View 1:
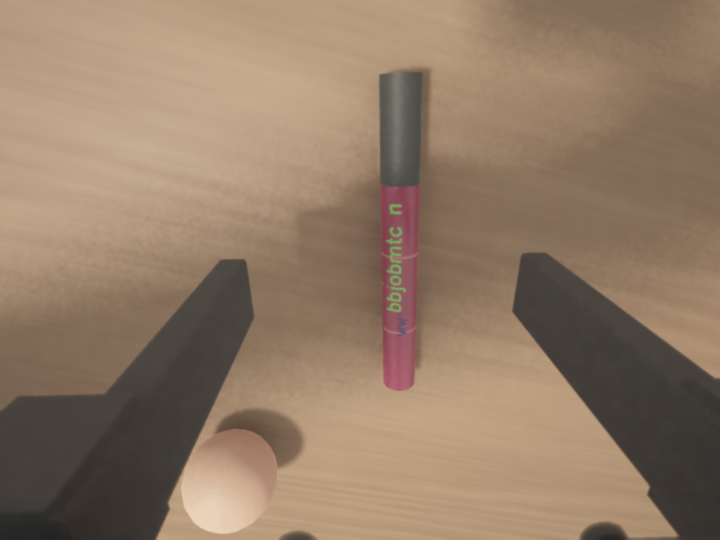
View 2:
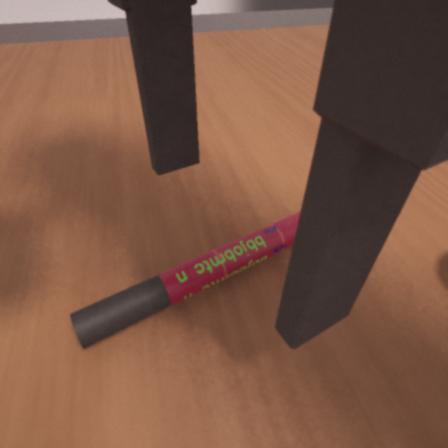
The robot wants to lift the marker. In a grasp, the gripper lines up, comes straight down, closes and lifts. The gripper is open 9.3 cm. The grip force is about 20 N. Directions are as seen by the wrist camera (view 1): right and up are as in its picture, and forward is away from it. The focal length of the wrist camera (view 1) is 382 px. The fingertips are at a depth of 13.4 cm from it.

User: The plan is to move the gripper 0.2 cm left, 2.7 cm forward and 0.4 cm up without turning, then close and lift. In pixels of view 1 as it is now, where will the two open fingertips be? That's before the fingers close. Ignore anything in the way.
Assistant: (265, 278) and (486, 273)

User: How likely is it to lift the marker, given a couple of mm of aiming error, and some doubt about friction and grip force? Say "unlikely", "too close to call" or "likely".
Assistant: unlikely

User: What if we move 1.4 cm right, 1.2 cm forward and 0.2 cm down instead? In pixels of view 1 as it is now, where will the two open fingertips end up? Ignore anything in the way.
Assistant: (296, 292) and (540, 287)

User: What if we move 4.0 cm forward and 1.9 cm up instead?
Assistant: (275, 242) and (480, 238)

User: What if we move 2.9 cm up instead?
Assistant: (250, 207) and (516, 202)

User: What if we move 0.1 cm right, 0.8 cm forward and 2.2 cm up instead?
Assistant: (259, 230) and (509, 225)
